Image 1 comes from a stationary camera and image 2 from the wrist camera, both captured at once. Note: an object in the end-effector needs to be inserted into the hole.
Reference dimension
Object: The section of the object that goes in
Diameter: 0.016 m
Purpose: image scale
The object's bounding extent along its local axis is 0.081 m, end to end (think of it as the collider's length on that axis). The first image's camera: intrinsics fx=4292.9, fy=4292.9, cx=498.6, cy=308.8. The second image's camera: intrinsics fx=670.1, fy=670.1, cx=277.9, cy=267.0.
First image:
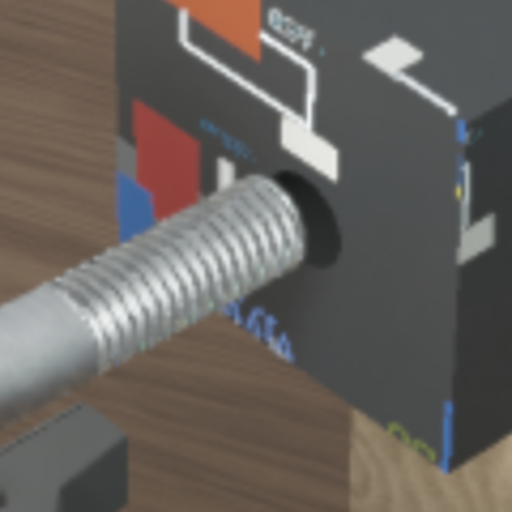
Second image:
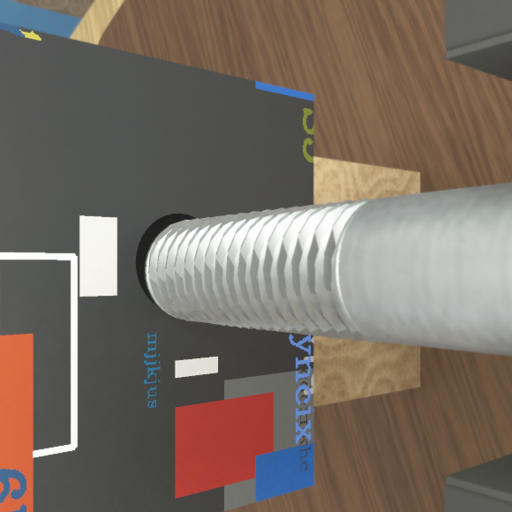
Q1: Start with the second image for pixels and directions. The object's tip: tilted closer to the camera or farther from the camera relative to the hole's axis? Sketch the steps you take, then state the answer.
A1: Tip at (188, 270)
50 mm back along its center line: (450, 269)
If it were straight, that would be at (461, 272)
The difference has a component of 11.2 px closer to the camera
At about 5.95 px/mm, that's 11.2 / 5.95 = 1.9 mm
Its tail end leans asin(1.9 / 50) = 2° that way, so its tip points farther from the camera
=> Farther
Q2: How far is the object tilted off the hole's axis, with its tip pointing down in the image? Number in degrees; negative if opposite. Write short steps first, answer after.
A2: Tip at (188, 270)
50 mm back along its center line: (450, 269)
If it were straight, that would be at (461, 272)
The difference has a component of 3.1 px up in the image
At about 10.11 px/mm, that's 3.1 / 10.11 = 0.3 mm
Its tail end leans asin(0.3 / 50) = 0° that way
=> 0
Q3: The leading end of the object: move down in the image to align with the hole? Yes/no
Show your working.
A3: Tip at (188, 270), hole at (180, 262)
Gap along the axis ≈ 5.3 mm
Pushed straight in, it lands at (170, 270)
Its miss has a component of 7.6 px down in the image
Scale that way ≈ 6.12 px/mm
Offset = 7.6 / 6.12 = 1.2 mm
=> No
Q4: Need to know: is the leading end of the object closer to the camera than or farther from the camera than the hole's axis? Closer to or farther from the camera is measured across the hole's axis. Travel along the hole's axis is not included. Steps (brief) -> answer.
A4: The second image: tip at (188, 270), hole at (180, 262)
The first image: tip at (272, 220), hole at (303, 219)
Let g be the gap along the axis, d the offset away from the second image's camera, and s the offset downward in the second image
s ≈ 1.2 mm
In the second image it looks 1.2 mm out along the axis: 0.53 g + 0.85 d - 0.01 s = 1.2
In the first image it looks 4.1 mm out along the axis: 0.84 g + 0.4 d + 0.36 s = 4.1
Solving: g = 5.2 mm, d = -1.8 mm
=> Closer
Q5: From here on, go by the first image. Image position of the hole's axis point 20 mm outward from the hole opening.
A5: (205, 276)
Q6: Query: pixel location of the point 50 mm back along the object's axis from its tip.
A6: (19, 358)
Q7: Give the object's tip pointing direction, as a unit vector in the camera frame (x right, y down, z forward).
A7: [0.70, -0.41, 0.59]
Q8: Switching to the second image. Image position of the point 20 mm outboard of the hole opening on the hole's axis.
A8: (256, 262)
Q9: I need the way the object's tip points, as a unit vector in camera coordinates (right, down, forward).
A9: [-0.62, 0.01, 0.78]
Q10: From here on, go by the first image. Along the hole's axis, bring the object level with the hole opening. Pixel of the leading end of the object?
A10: (298, 206)
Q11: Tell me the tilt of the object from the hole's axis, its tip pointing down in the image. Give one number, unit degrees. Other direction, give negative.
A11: 1
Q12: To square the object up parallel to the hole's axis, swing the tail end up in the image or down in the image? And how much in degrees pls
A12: Down, 1°
